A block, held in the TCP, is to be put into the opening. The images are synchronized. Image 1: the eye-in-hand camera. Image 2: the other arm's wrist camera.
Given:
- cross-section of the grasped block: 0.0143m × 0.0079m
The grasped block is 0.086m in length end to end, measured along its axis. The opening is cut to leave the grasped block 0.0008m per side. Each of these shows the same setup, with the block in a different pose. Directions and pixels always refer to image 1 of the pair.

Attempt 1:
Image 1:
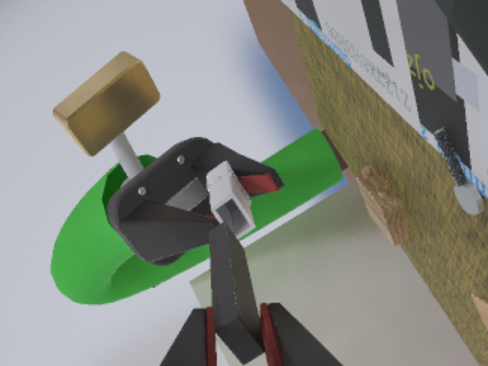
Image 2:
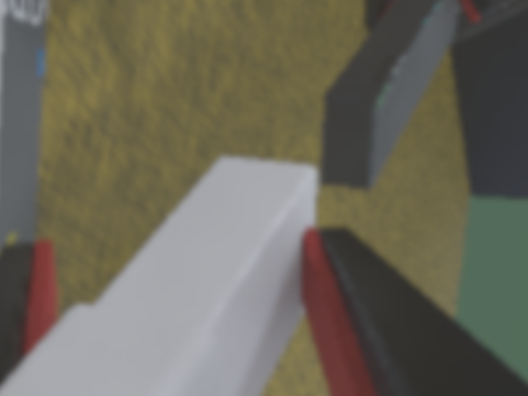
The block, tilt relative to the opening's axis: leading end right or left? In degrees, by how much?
left, 0.2°
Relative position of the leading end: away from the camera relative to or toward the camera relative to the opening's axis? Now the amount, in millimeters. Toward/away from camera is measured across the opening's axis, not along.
away, 0.4 mm
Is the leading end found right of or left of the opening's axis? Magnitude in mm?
left, 4.3 mm
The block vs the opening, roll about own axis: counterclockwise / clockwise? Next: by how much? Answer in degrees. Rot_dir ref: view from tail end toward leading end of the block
counterclockwise, 0.9°
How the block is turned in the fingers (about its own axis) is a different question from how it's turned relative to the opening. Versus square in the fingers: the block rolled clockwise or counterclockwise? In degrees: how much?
counterclockwise, 32.0°
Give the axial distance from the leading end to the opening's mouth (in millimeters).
28.5 mm

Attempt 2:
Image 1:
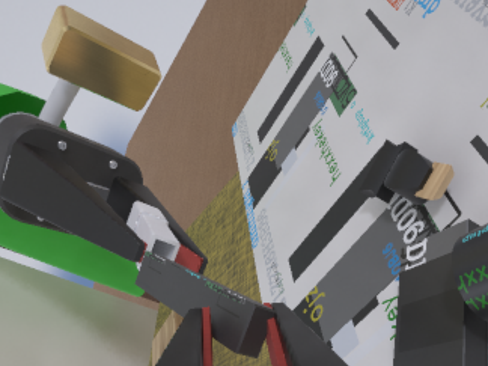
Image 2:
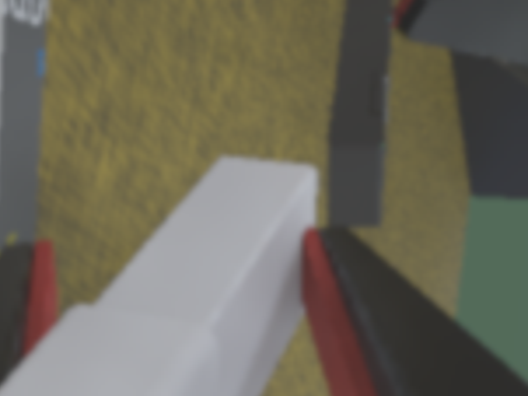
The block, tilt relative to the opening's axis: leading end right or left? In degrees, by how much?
left, 13.8°
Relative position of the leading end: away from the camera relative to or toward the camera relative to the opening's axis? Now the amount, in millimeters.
toward, 4.0 mm
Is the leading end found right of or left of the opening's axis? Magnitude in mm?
left, 6.3 mm
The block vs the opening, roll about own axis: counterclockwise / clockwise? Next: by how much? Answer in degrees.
clockwise, 1.0°
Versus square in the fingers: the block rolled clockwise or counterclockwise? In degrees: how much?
clockwise, 27.0°
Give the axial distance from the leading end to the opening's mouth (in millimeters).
20.2 mm

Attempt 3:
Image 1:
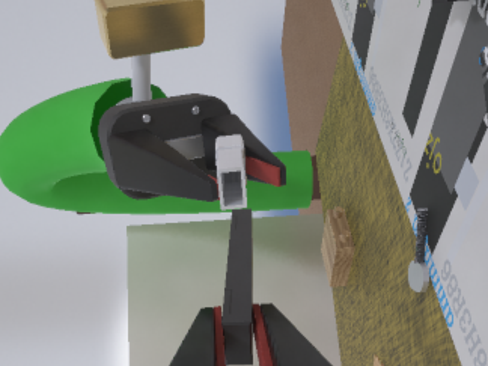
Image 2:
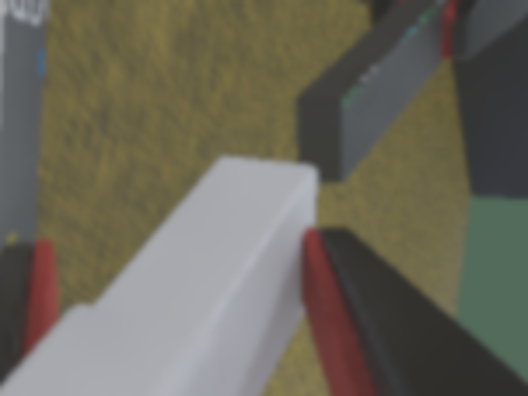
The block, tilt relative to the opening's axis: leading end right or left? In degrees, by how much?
right, 2.7°
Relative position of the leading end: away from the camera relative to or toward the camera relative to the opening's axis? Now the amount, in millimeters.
away, 3.8 mm
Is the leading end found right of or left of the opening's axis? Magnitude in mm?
right, 3.5 mm
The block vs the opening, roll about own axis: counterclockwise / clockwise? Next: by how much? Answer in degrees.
clockwise, 2.7°
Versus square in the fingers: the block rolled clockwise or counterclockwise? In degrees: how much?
counterclockwise, 0.2°
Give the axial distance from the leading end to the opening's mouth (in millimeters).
41.8 mm

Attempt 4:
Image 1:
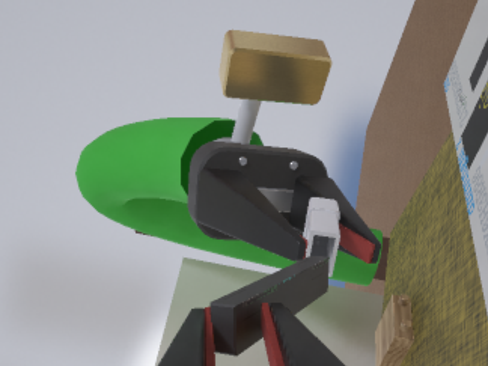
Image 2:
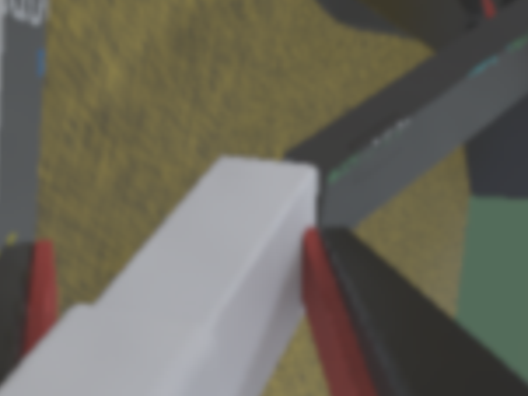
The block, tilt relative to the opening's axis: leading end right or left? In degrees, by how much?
right, 17.6°
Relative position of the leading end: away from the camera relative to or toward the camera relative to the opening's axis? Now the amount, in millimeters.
away, 3.7 mm
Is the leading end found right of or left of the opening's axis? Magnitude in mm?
left, 0.8 mm
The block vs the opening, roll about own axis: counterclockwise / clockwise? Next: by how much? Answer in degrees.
counterclockwise, 9.1°
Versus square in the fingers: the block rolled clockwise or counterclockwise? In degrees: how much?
clockwise, 3.3°
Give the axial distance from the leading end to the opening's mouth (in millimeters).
15.9 mm

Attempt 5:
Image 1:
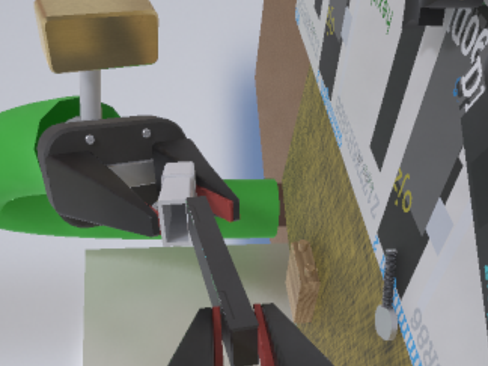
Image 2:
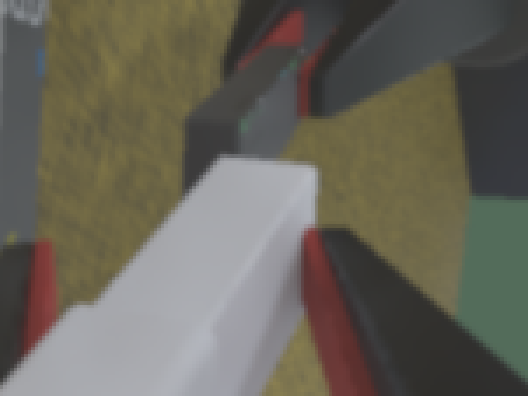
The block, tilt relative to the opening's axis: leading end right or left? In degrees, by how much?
left, 10.2°
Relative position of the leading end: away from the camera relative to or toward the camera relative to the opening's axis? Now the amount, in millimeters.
toward, 6.7 mm
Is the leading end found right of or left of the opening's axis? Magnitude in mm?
right, 8.1 mm
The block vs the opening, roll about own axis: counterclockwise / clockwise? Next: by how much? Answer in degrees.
0.0°
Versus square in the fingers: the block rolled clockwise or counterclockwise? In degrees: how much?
clockwise, 0.8°
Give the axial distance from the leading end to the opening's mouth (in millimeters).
4.6 mm

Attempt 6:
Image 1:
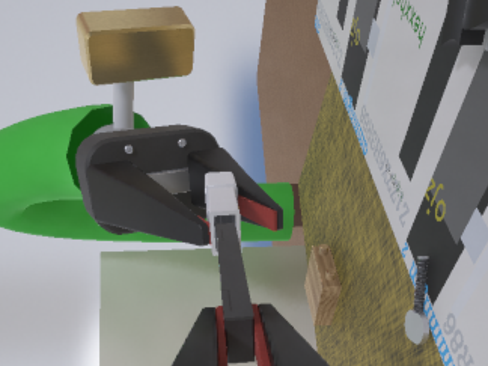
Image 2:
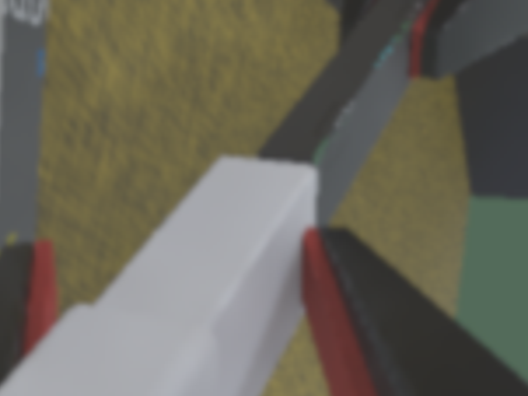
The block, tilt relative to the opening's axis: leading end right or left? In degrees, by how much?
0.0°
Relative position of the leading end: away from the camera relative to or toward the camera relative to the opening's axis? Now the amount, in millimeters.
0.0 mm
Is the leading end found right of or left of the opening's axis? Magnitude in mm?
0.0 mm
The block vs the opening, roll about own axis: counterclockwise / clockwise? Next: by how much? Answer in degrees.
0.0°
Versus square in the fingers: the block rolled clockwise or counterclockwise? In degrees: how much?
0.0°
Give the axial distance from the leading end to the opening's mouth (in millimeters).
8.6 mm
